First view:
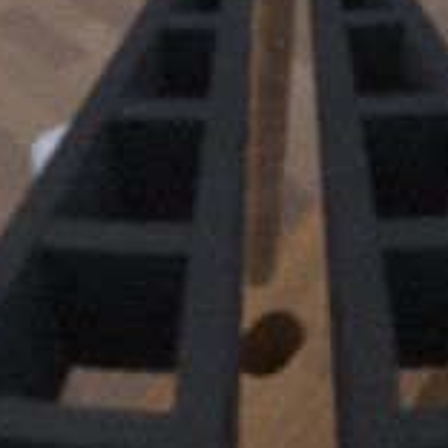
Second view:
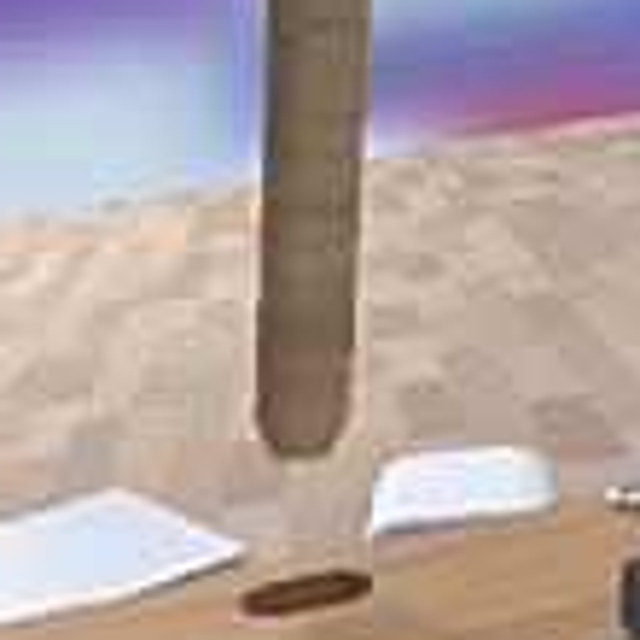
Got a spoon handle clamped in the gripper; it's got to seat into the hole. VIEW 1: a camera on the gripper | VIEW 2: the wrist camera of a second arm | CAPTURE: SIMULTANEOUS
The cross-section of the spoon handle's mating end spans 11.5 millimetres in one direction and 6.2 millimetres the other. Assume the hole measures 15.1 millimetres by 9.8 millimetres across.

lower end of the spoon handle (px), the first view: (257, 274)
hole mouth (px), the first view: (270, 343)
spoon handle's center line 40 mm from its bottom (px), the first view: (270, 55)
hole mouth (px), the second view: (306, 593)
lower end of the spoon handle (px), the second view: (301, 455)
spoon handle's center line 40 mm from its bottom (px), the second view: (316, 68)
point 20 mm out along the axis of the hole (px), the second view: (279, 419)
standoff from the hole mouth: 15 mm
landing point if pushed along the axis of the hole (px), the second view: (319, 578)
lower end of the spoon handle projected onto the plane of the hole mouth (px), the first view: (261, 326)
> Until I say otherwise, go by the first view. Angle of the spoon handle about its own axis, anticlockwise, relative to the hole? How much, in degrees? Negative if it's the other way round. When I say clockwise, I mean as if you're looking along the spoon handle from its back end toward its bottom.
26
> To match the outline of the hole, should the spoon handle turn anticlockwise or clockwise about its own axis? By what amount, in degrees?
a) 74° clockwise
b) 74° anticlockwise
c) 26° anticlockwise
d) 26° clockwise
d
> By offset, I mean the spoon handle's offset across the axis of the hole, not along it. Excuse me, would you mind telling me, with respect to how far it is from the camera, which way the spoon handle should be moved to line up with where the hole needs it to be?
Nearer the camera
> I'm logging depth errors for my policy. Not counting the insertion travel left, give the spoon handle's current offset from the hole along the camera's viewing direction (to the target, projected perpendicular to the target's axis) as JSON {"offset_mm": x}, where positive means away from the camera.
{"offset_mm": 4}
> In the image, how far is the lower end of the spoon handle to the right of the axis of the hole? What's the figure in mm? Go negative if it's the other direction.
-1
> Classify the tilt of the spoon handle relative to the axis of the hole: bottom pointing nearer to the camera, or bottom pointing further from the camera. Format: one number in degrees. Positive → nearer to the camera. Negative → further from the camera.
9
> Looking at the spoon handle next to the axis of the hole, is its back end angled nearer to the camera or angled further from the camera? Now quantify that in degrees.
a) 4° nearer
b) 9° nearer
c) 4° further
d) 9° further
d
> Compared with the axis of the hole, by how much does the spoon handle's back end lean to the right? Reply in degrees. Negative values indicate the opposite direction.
6
